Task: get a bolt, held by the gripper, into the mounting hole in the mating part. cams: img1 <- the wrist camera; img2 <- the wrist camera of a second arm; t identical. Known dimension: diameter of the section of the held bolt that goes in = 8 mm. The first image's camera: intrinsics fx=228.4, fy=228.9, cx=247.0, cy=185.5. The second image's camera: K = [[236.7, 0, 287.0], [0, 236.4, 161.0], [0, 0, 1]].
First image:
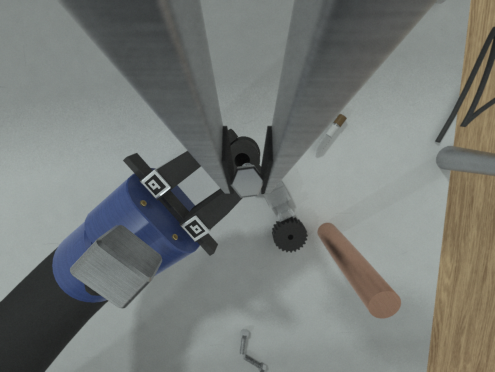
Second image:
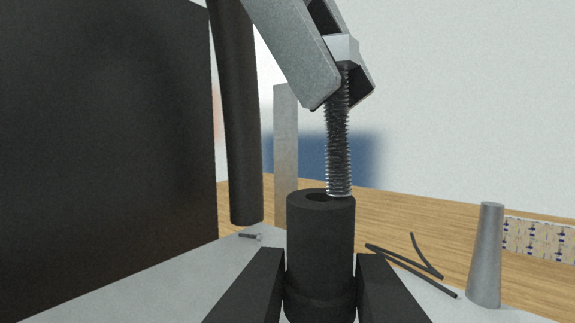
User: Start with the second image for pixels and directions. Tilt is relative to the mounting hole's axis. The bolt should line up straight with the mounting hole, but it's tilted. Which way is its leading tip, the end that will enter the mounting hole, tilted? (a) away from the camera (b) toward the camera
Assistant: b
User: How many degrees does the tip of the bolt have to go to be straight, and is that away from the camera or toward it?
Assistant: 3°, away from the camera
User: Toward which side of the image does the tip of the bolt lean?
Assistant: Right
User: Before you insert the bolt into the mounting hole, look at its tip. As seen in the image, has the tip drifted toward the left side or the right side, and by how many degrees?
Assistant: The right side, 3 degrees
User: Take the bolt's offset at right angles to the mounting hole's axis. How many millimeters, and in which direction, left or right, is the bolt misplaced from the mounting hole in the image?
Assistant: 6 mm, right
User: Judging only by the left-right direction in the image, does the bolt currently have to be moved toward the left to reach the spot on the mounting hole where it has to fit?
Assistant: Yes
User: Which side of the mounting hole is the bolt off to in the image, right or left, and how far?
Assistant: Right, 6 mm
